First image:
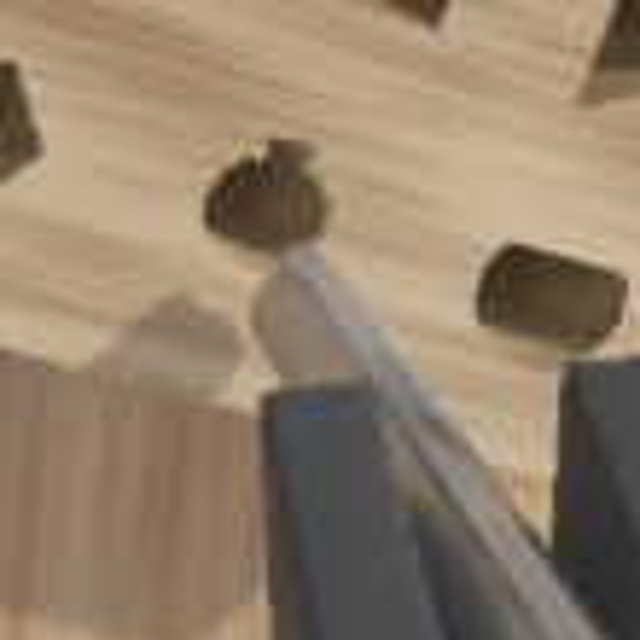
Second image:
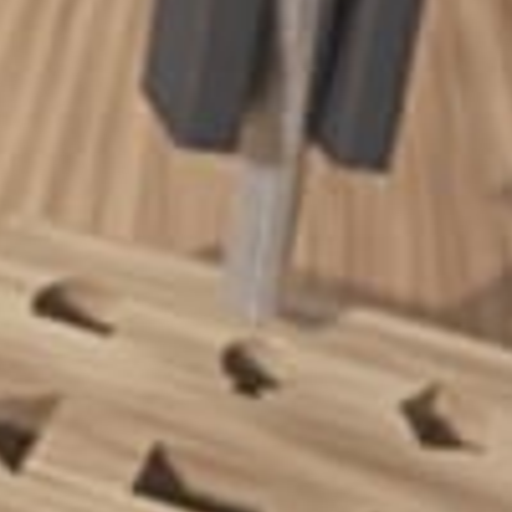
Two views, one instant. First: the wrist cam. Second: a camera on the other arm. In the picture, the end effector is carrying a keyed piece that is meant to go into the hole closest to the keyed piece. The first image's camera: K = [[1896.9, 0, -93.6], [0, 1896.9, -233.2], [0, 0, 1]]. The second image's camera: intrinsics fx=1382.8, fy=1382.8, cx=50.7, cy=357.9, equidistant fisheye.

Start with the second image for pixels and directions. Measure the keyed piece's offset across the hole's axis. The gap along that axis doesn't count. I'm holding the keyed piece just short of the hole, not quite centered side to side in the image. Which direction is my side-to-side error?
Leftward.
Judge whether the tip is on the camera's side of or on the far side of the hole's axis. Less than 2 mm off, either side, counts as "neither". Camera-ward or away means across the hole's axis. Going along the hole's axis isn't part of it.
far side
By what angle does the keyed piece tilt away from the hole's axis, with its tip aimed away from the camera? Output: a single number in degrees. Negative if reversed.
0
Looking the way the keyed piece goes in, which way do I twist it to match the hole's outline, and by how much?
Clockwise, 26°
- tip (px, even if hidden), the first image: (303, 309)
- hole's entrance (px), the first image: (264, 216)
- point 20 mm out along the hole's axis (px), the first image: (361, 358)
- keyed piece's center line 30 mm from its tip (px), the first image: (480, 580)
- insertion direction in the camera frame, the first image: [-0.10, -0.19, 0.98]
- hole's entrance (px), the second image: (259, 362)
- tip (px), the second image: (252, 302)
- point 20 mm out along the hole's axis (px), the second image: (281, 225)
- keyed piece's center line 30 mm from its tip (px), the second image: (284, 79)
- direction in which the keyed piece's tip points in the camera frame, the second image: [-0.02, 0.72, 0.69]
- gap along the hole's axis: 5 mm
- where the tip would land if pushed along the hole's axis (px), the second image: (247, 335)
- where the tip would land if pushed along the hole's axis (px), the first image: (280, 274)
